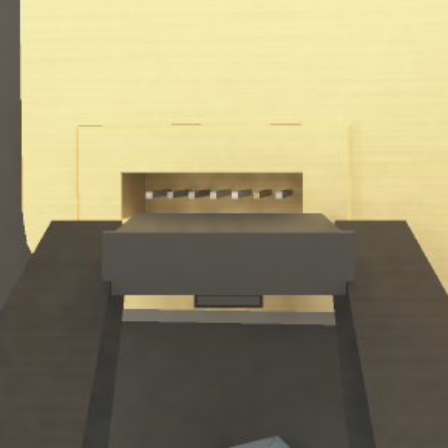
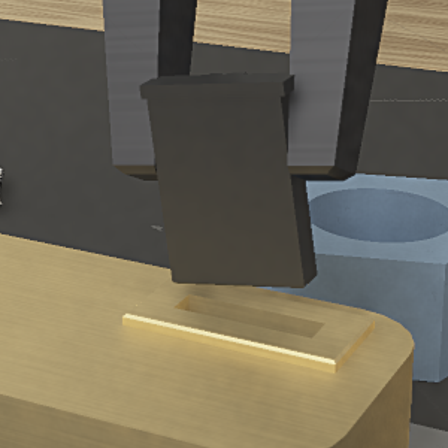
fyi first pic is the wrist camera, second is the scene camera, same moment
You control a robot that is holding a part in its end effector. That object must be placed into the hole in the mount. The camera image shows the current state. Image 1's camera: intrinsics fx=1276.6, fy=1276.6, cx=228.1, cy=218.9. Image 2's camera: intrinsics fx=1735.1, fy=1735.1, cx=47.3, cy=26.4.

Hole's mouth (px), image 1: (210, 195)
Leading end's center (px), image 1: (228, 235)
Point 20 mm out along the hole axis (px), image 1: (173, 203)
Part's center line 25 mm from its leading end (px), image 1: (228, 258)
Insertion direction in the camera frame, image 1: [0.17, -0.06, 0.98]
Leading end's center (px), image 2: (244, 280)
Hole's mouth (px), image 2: (248, 315)
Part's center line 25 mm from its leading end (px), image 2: (221, 111)
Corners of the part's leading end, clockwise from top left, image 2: (172, 283), (187, 272), (317, 276), (304, 289)
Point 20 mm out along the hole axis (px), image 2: (252, 181)
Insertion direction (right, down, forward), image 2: [0.01, 0.97, 0.26]
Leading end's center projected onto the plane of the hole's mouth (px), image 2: (243, 301)
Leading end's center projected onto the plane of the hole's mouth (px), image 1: (233, 233)
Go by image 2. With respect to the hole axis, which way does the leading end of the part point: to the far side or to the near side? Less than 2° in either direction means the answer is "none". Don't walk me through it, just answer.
Near side
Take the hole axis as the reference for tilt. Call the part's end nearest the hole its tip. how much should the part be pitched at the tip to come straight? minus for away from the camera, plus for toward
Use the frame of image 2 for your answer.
-4°
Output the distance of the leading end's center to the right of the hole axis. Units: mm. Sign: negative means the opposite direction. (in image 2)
-1
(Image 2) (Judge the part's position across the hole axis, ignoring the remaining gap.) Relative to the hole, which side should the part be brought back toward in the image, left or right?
Right
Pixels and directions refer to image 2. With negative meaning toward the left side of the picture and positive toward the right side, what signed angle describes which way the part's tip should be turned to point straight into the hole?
-9°
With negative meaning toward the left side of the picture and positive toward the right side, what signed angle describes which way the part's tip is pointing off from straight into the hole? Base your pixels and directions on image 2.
+9°
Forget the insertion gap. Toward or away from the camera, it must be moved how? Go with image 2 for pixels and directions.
Toward the camera
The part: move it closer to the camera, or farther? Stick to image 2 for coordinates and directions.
Closer
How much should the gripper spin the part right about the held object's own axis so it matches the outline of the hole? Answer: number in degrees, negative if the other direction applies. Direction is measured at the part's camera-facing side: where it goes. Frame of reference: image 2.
0
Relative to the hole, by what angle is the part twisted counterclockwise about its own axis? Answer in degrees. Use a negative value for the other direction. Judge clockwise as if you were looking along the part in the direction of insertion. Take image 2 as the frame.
0
